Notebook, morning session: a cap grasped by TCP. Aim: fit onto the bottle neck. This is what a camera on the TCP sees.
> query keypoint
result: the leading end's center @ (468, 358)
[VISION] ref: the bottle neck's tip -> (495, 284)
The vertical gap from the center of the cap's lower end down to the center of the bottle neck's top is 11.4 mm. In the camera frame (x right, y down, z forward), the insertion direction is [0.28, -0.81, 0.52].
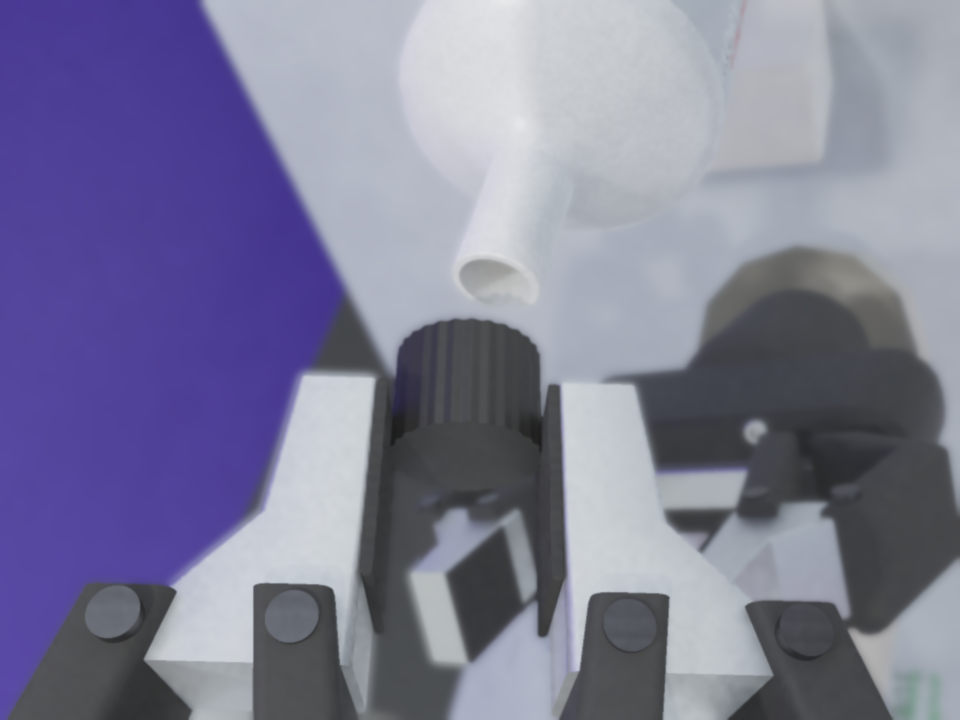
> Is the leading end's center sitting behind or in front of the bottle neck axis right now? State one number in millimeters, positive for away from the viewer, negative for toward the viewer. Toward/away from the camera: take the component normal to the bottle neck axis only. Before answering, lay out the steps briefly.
Leading end at (468, 358), bottle neck at (495, 284)
Gap along the axis ≈ 11.4 mm
Pushed straight on, it lands at (495, 283)
Its miss has a component of 0.9 px toward the viewer
Scale that way ≈ 4.86 px/mm
Offset = 0.9 / 4.86 = 0.2 mm
=> -0.2

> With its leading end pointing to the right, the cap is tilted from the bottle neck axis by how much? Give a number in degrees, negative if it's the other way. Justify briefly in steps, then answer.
Leading end at (468, 358)
10 mm back along its center line: (466, 435)
If it were straight, that would be at (442, 432)
The difference has a component of 23.3 px to the right
At about 9.14 px/mm, that's 23.3 / 9.14 = 2.5 mm
Its rear end leans asin(2.5 / 10) = 14° that way, so its leading end points to the left
=> -14
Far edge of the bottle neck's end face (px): (486, 308)
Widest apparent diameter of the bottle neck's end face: 92 px
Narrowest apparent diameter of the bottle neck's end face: 54 px
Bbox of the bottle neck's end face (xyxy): [451, 253, 539, 312]
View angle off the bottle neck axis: 54 deg
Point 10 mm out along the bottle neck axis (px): (472, 350)
